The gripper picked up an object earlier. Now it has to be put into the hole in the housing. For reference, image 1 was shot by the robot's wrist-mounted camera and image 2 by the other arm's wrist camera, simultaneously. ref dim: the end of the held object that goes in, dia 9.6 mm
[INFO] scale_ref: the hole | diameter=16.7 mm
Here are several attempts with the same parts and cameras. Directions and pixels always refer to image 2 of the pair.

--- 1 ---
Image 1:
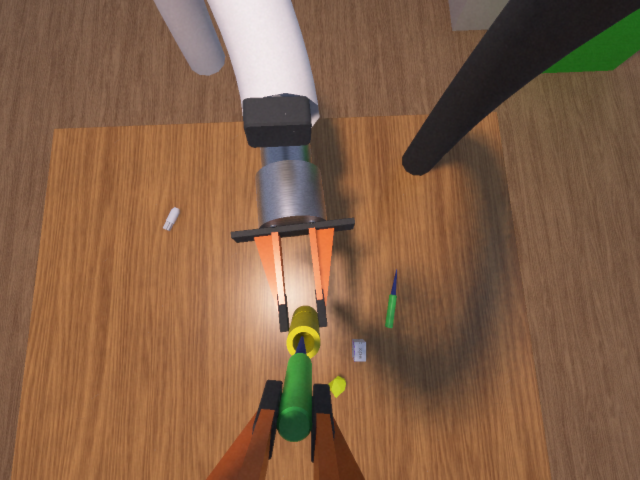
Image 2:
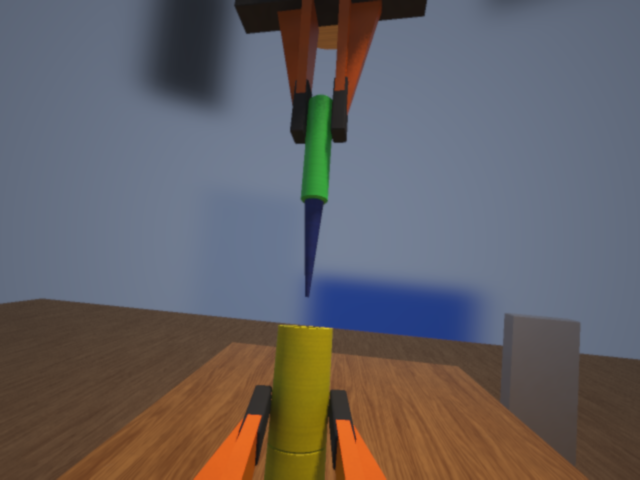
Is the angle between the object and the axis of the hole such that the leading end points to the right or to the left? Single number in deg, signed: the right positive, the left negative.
0

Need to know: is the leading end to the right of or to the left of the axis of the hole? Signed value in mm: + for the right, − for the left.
-0.4

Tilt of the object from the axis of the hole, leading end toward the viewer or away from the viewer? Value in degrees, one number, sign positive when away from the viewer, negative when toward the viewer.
0
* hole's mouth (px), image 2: [305, 327]
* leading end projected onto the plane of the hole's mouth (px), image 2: [304, 327]
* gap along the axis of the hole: 13.3 mm

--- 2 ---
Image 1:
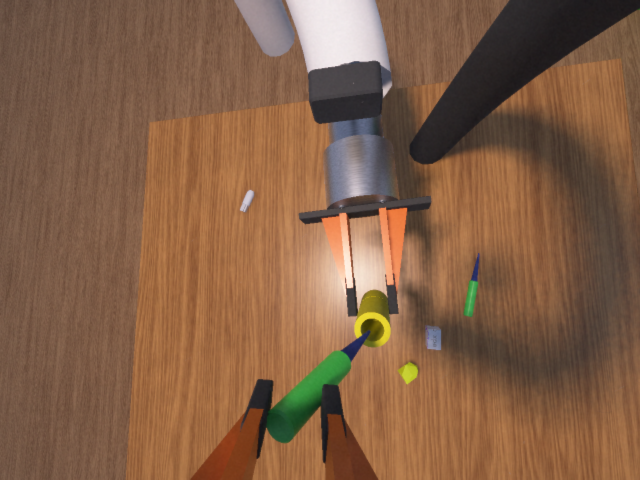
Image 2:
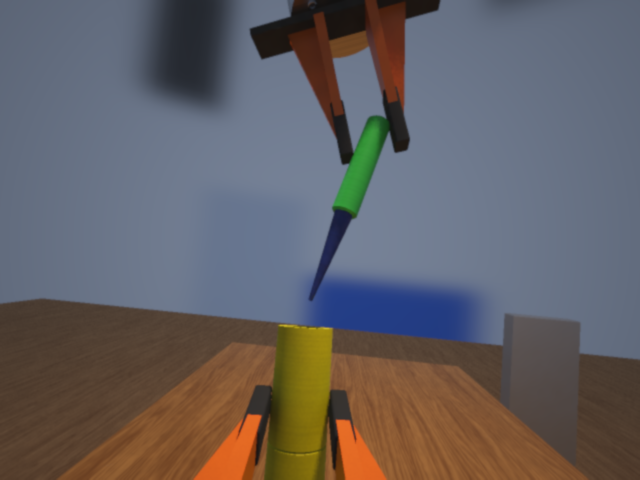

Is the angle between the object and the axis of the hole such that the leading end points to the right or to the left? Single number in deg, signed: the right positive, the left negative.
-17

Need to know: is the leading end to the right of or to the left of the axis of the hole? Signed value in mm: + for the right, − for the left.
1.3

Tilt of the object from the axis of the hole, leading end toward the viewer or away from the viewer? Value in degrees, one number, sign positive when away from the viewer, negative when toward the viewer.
0
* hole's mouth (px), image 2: [305, 327]
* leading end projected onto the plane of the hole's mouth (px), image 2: [308, 327]
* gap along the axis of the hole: 12.1 mm

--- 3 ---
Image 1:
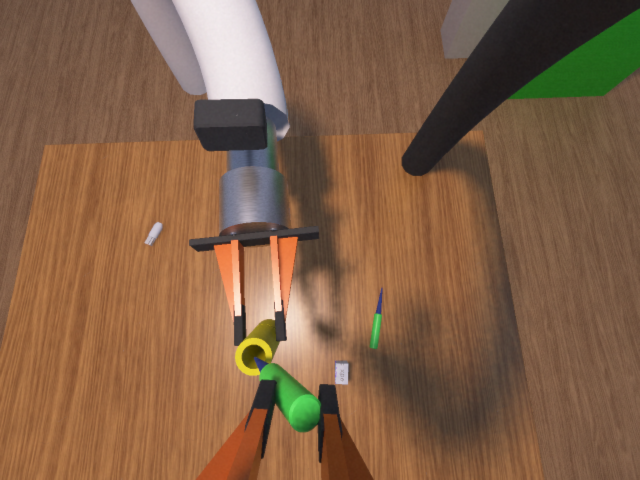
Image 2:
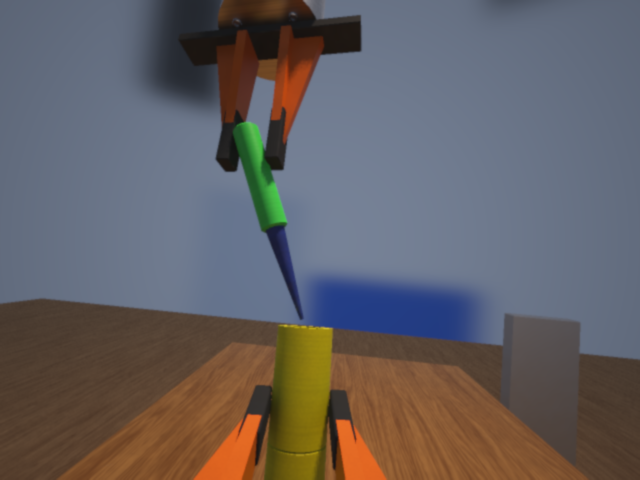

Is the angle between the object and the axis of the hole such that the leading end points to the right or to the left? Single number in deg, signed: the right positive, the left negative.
22

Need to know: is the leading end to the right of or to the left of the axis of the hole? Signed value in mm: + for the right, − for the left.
-1.9

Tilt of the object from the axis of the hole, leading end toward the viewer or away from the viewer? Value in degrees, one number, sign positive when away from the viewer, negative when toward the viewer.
2
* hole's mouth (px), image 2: [305, 327]
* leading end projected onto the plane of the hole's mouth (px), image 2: [301, 326]
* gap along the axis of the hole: 3.3 mm

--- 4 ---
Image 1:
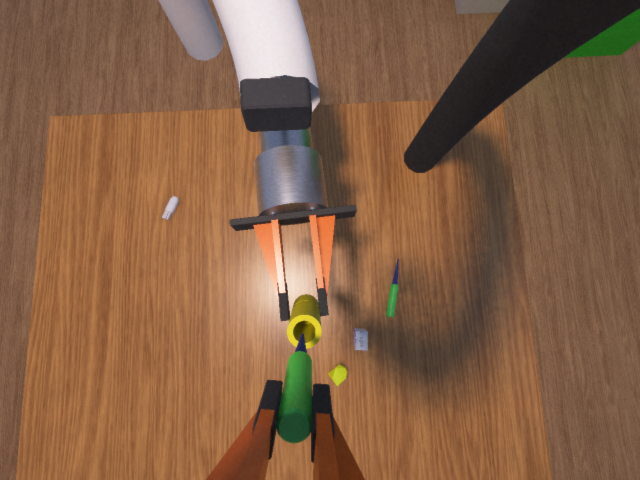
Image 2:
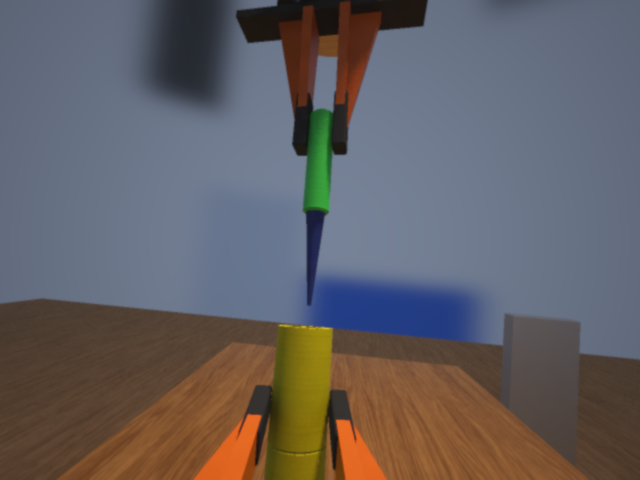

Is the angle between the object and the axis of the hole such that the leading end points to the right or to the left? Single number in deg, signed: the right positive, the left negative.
0

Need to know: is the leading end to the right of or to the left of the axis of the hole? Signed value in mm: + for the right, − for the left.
0.9

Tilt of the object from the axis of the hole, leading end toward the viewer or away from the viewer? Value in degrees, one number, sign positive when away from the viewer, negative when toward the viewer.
0
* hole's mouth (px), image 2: [305, 327]
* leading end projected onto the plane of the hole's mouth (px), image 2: [307, 327]
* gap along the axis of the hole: 9.8 mm

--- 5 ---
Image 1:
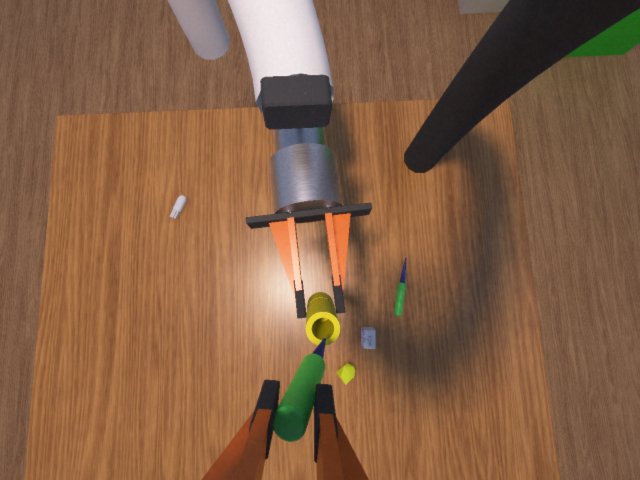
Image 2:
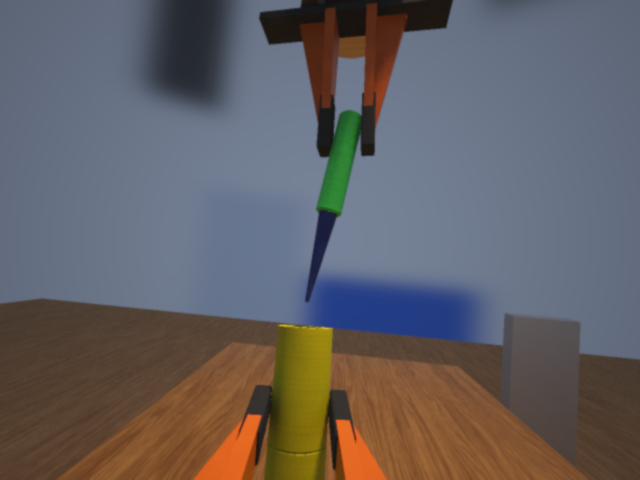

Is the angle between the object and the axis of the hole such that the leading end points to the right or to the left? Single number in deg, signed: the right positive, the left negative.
-10

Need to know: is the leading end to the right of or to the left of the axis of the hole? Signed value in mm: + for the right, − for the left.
-0.3

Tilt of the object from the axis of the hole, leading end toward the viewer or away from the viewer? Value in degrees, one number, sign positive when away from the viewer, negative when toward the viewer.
3
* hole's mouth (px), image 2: [305, 327]
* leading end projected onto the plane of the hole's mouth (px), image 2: [304, 326]
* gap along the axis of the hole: 11.6 mm
